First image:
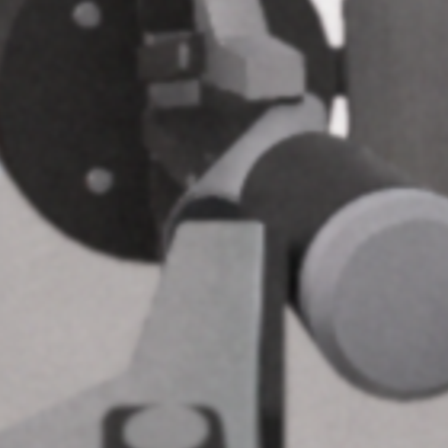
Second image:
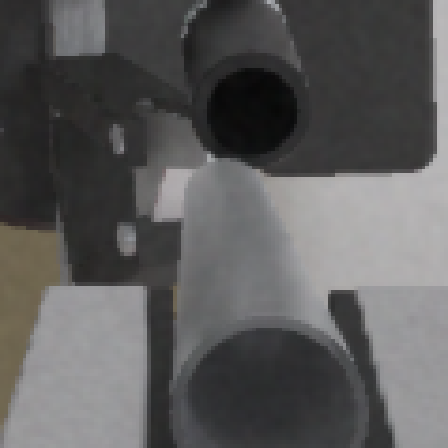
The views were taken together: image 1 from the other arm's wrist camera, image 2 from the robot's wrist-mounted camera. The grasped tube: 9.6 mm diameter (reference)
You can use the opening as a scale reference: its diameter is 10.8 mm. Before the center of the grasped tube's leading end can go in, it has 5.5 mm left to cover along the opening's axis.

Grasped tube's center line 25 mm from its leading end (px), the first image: (241, 199)
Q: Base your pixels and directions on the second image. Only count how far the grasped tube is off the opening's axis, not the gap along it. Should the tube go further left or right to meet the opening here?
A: right
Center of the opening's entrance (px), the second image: (252, 112)
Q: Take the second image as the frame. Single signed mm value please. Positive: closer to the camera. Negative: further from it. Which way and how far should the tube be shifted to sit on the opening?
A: 8
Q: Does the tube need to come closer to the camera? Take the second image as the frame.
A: Yes.
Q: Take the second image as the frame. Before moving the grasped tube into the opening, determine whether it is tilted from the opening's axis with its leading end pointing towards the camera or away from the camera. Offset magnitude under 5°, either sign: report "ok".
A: Away
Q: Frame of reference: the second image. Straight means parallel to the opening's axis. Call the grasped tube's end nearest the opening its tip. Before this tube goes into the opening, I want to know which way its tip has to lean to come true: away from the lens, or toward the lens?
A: Toward the lens
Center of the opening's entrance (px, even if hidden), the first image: (314, 207)
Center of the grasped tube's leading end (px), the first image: (212, 239)
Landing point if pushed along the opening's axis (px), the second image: (222, 184)
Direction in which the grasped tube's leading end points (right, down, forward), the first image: [-0.08, 0.10, -0.99]
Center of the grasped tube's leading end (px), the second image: (225, 200)
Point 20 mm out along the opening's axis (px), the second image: (265, 165)
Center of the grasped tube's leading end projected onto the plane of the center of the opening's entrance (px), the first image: (219, 251)
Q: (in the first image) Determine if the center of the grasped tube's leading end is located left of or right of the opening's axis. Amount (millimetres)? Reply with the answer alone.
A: 9 mm left
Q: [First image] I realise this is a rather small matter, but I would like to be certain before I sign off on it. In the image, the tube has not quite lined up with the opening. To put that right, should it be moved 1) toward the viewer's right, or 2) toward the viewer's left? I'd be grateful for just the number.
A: 1
